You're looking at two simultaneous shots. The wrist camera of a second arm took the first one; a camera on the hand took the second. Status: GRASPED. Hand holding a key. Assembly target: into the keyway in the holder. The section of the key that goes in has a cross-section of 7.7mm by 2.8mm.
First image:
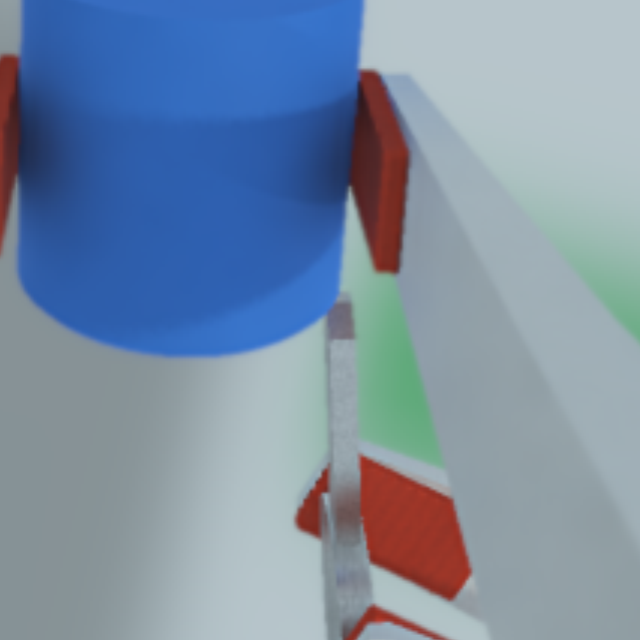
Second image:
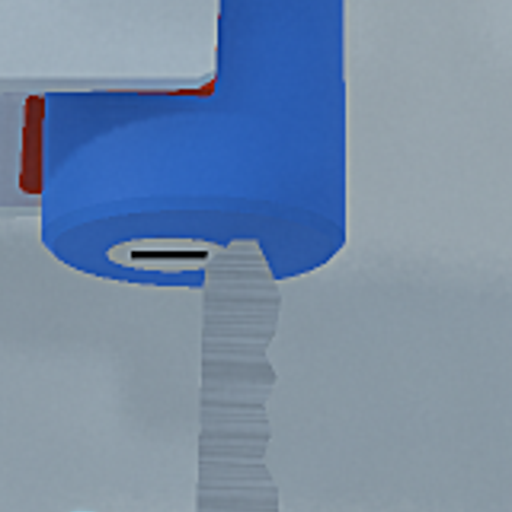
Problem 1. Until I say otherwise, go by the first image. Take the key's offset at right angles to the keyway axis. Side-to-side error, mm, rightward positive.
18.1 mm
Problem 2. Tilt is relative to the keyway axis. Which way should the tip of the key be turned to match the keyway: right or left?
Right
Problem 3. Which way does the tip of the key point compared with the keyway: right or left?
Left
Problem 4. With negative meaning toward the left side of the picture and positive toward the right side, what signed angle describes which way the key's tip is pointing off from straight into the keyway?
-6°
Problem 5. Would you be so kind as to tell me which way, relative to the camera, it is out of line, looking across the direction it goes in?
Away from the camera
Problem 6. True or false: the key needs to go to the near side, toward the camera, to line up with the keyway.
True
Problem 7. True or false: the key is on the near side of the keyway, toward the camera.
False
